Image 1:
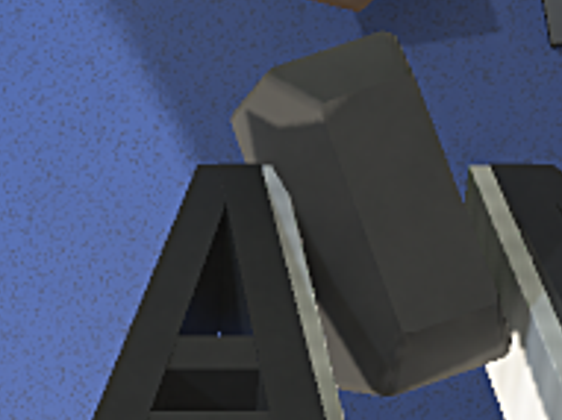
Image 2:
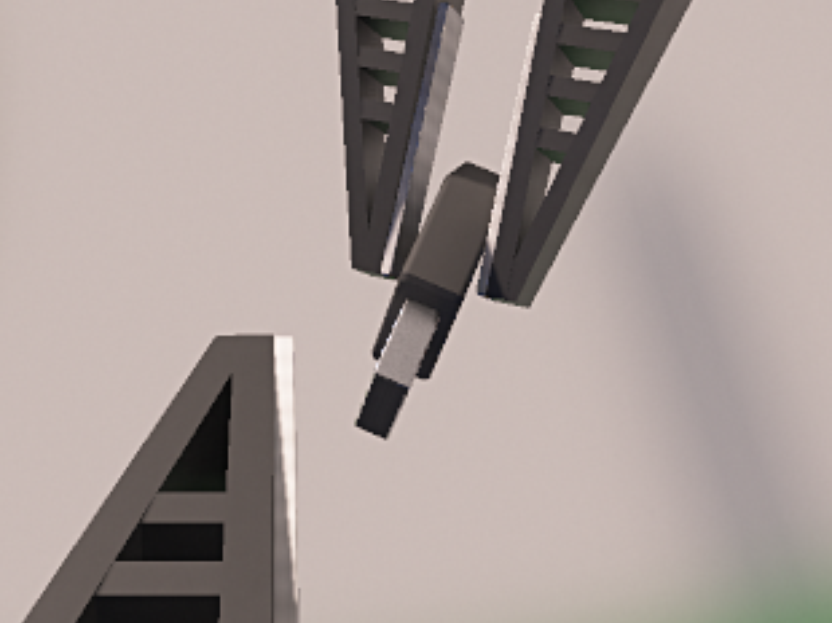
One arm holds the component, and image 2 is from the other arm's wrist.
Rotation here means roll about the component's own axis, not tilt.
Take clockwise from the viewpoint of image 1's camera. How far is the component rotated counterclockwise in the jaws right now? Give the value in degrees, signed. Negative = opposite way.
19

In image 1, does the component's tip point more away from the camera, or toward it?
Away

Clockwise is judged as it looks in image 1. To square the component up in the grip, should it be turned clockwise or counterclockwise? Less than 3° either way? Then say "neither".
Clockwise

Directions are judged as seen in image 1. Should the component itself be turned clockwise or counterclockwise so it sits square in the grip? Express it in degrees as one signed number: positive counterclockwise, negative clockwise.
-19

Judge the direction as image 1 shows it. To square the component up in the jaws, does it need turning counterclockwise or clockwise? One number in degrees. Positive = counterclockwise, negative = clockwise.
-19
